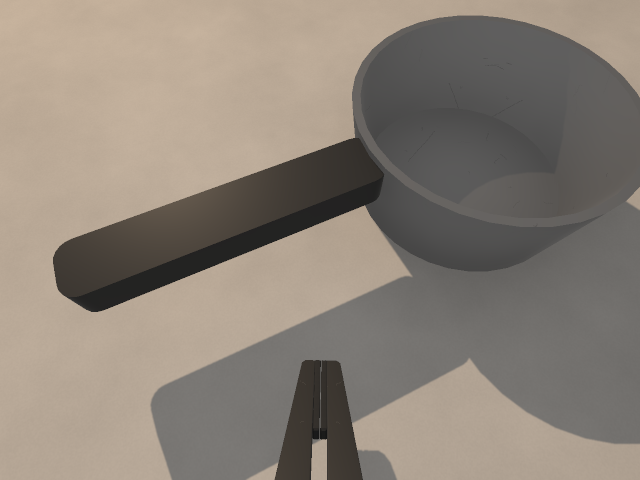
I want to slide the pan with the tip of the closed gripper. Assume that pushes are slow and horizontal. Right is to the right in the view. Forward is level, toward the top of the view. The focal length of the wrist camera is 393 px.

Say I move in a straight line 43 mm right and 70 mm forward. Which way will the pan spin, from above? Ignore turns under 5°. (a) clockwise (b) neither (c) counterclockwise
b
